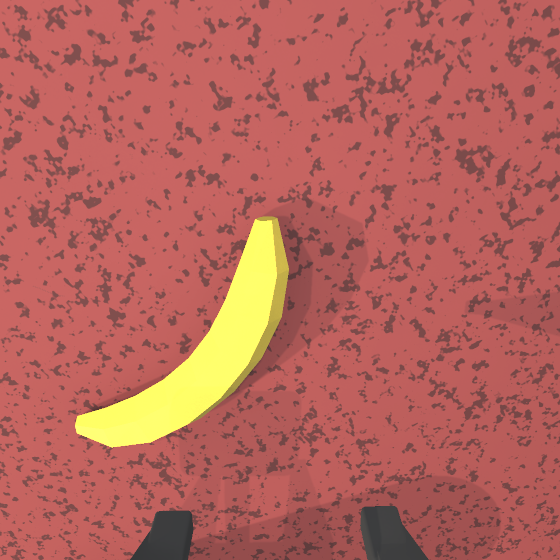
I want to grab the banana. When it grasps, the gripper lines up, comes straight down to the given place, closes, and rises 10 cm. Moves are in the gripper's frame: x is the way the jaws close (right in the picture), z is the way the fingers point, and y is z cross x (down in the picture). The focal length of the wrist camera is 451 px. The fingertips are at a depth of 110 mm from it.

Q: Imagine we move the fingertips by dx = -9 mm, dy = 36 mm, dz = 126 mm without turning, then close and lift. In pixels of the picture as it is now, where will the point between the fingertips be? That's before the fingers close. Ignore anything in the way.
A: (258, 370)

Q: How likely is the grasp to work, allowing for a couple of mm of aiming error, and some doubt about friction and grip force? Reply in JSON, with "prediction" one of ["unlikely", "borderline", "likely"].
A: {"prediction": "unlikely"}
